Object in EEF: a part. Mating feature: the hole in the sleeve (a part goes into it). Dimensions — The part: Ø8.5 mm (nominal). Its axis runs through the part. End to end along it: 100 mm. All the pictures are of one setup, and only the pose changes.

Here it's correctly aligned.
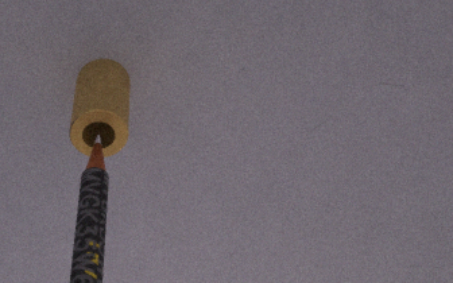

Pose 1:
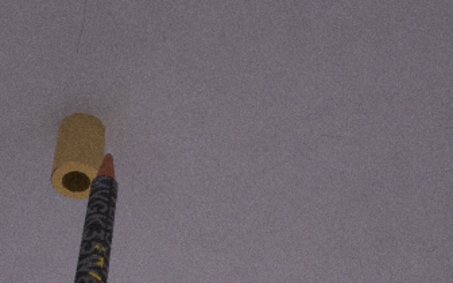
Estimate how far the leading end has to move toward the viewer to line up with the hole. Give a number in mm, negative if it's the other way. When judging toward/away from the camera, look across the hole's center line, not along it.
-20.8
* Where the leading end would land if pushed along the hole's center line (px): (110, 140)

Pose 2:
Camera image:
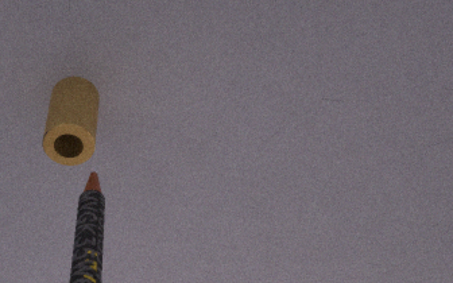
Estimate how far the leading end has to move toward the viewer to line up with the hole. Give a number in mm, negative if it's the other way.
-1.5
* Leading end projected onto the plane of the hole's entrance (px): (96, 146)

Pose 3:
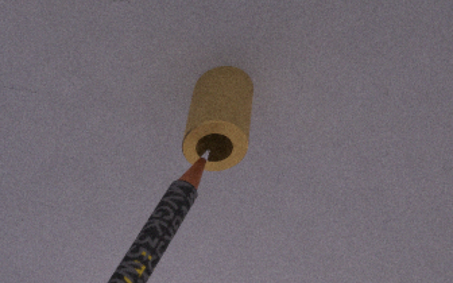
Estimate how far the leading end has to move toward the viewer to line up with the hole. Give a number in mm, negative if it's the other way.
1.1
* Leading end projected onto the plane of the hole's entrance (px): (208, 150)

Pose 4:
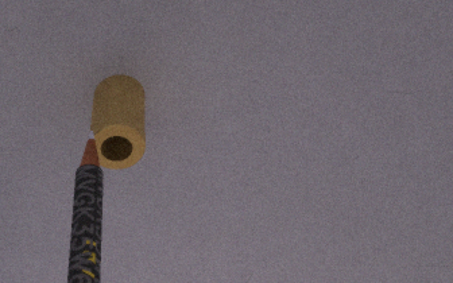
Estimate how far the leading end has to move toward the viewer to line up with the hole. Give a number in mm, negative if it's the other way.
-8.9
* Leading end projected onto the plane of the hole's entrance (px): (92, 126)

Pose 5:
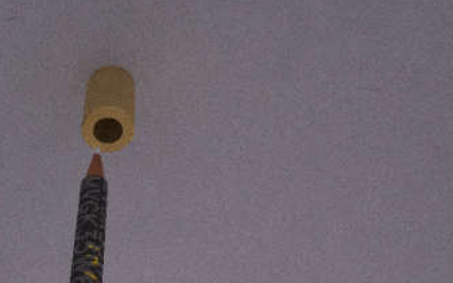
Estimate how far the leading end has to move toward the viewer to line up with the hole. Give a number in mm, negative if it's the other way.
-4.3
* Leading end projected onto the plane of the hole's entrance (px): (99, 120)
